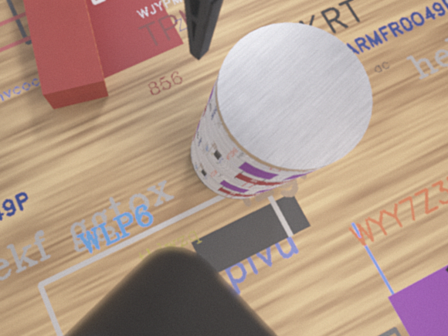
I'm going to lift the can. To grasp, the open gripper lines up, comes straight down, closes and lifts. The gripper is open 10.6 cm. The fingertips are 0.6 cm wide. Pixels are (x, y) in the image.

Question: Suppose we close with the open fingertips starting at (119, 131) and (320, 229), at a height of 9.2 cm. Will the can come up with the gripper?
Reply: No
